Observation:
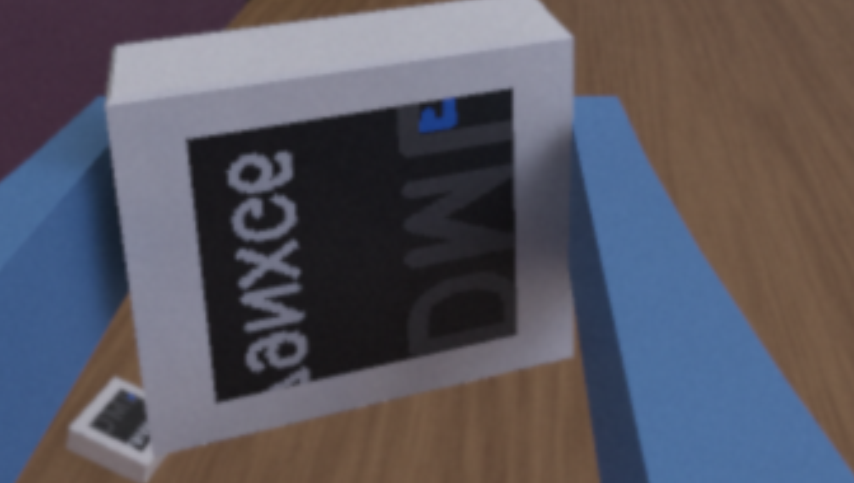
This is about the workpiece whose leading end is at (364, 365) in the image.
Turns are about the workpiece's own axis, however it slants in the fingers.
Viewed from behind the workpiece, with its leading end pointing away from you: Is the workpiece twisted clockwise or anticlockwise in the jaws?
Anticlockwise
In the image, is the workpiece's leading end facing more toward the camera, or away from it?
Away
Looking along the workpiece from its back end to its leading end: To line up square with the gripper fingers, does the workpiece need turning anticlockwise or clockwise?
Clockwise
